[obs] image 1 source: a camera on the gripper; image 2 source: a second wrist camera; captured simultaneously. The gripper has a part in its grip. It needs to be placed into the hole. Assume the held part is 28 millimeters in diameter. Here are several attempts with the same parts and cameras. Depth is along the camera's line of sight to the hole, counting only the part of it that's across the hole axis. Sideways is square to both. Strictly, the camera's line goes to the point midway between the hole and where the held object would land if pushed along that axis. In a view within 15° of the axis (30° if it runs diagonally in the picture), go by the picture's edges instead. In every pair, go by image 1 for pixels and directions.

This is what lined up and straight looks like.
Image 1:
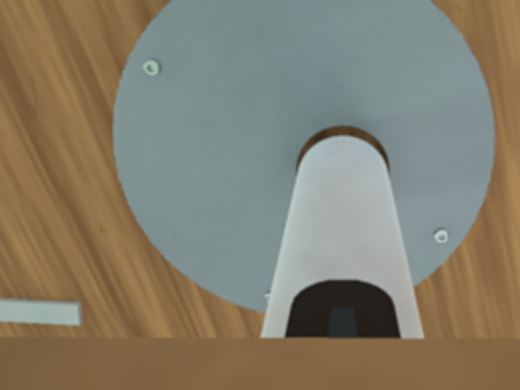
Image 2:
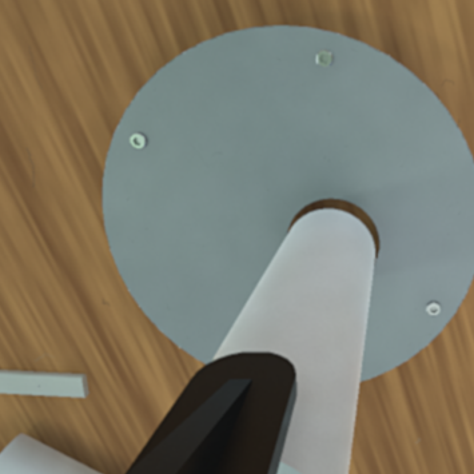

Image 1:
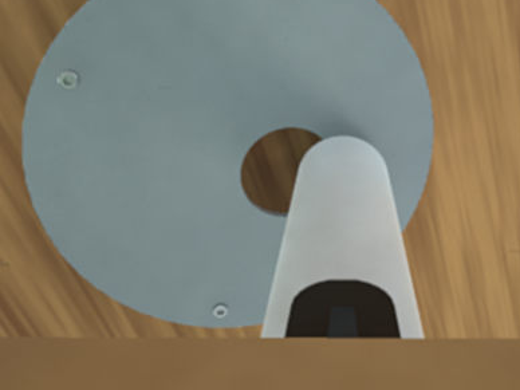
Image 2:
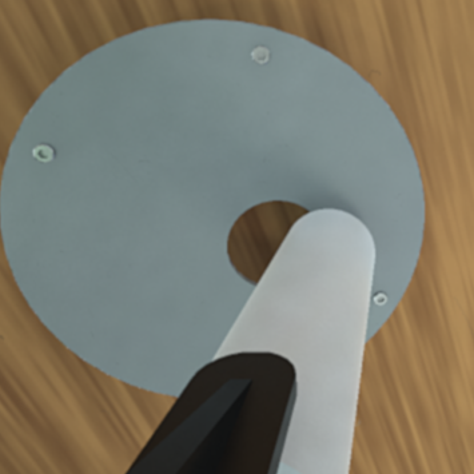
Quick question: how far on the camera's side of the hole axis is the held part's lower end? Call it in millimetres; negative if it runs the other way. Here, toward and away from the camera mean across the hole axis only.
-7.9
